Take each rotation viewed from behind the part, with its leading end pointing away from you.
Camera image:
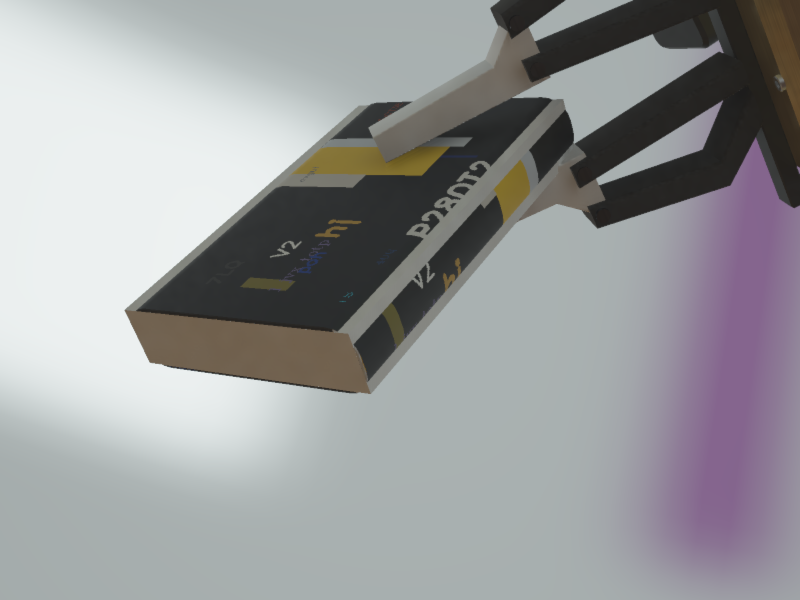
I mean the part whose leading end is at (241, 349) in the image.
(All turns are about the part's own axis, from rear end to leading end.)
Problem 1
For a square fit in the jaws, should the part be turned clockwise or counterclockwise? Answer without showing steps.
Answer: clockwise
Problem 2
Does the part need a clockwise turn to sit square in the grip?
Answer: yes
